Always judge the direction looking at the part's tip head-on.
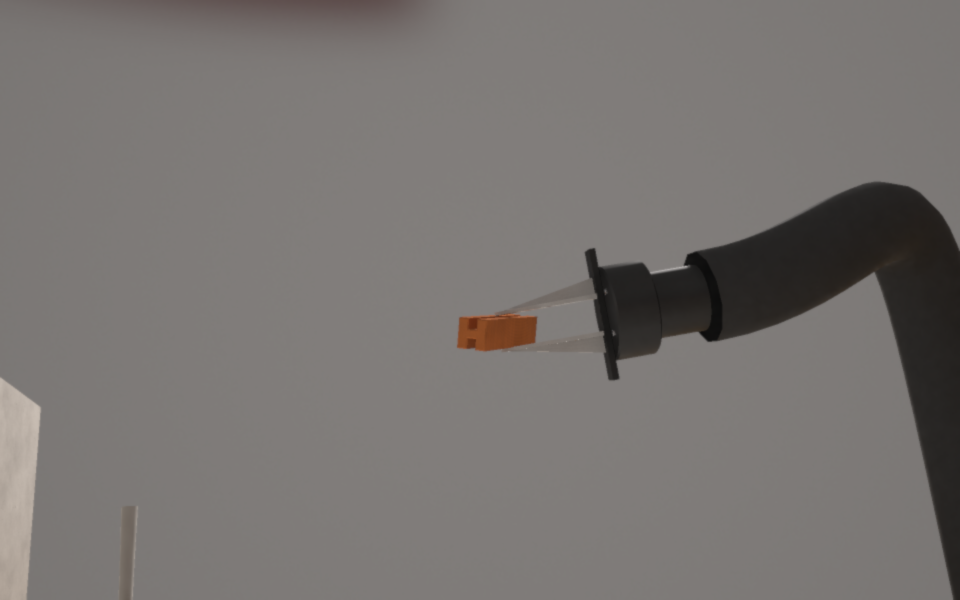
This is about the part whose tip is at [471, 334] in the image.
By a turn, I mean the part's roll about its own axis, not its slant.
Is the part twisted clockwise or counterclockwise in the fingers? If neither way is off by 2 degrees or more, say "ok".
clockwise

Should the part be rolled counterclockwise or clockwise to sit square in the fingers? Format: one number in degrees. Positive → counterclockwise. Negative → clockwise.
16.0
